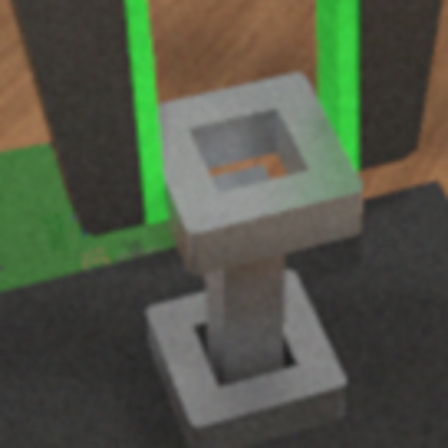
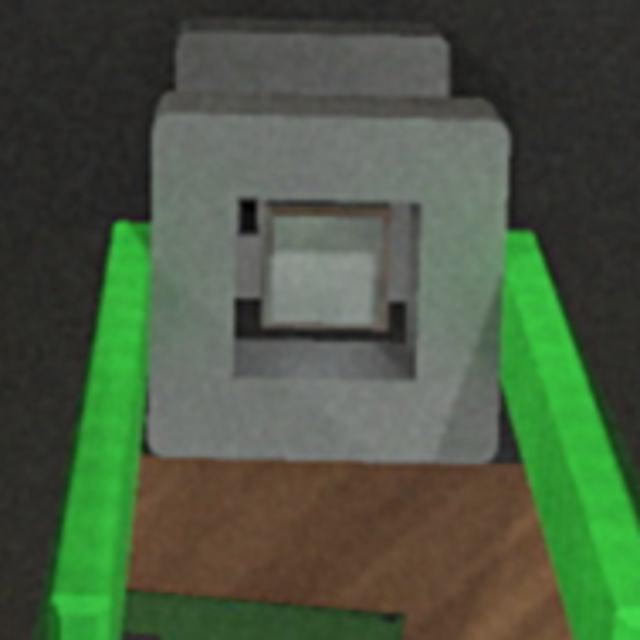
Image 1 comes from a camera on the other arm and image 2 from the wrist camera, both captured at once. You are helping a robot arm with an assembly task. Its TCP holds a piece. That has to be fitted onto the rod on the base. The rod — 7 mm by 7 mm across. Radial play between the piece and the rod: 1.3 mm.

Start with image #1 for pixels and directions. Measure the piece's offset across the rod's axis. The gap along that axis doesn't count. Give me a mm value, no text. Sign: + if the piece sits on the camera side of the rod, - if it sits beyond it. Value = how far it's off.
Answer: 0.6

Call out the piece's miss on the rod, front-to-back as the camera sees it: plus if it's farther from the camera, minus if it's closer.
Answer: -0.6 mm

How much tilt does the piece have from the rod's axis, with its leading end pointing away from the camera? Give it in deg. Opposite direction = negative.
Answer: 0

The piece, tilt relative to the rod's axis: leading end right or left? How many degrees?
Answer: 0°

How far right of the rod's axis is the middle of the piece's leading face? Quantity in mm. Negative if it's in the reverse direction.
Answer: 0.6

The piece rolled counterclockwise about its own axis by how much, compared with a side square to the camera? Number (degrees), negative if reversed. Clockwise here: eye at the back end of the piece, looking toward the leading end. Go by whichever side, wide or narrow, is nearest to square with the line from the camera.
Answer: 19
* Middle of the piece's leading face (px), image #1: (248, 194)
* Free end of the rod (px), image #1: (243, 191)
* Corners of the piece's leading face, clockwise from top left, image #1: (137, 155), (301, 116), (363, 234), (190, 279)
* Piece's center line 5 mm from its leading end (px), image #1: (248, 160)
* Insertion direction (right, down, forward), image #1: [-0.05, 0.68, 0.73]
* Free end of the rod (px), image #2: (327, 270)
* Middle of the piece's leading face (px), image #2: (321, 257)
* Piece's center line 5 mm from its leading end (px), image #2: (325, 281)
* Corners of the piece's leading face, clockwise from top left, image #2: (158, 89), (494, 97), (481, 421), (152, 413)
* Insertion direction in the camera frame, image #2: [0.00, -0.12, 0.99]
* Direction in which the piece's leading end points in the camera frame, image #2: [0.00, -0.12, 0.99]
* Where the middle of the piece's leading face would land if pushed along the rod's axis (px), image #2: (321, 256)
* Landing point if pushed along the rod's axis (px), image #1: (248, 195)
